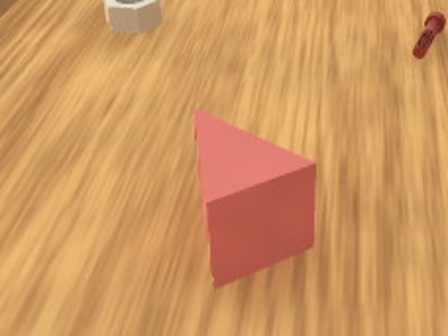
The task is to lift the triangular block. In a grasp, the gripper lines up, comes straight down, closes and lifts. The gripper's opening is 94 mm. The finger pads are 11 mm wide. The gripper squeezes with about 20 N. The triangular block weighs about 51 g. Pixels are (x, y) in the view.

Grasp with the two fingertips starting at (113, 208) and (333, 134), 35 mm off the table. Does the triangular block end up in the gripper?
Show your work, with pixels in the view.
Way in: clear.
The fingers overlap it by 8 mm from their tips.
Width at the pads: 32 mm
Once gripped, the pads press on it about 20° from head-on.
Weight: about 51 g
Center of mass: (239, 198), 2 mm horizontally from the middle of where it's gripped
The pads can hold that.
Answer: Yes.
